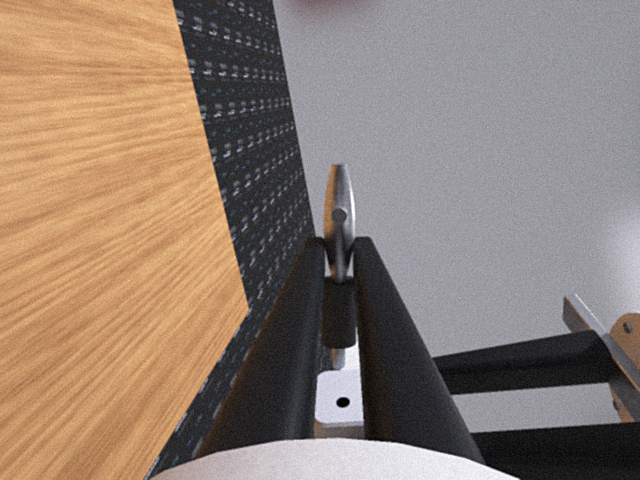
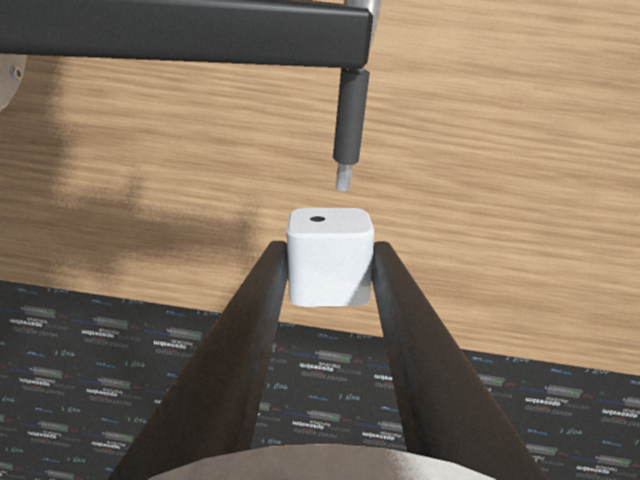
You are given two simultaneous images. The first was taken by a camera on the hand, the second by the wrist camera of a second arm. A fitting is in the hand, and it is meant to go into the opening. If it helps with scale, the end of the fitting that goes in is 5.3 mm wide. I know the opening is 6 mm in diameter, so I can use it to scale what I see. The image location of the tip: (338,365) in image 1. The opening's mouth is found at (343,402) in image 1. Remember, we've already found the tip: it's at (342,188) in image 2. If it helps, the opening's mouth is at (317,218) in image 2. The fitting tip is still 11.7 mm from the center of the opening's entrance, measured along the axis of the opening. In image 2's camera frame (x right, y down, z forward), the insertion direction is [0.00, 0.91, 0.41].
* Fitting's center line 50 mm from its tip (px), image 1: (339,256)
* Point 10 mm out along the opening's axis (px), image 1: (340,384)
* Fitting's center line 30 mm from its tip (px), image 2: (351,103)
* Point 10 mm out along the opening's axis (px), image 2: (317,193)
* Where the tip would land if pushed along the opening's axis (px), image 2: (341,218)
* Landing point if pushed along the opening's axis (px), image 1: (341,386)

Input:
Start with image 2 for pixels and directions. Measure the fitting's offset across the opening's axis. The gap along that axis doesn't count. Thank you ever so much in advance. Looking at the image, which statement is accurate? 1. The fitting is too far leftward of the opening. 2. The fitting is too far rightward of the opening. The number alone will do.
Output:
2

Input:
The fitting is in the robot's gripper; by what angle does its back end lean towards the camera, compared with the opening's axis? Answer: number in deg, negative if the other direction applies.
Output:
6

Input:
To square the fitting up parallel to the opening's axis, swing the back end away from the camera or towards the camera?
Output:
Away

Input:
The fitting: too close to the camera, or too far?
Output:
Too far

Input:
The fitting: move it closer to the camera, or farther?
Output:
Closer

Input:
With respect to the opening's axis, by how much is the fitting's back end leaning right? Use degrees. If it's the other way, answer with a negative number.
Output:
4
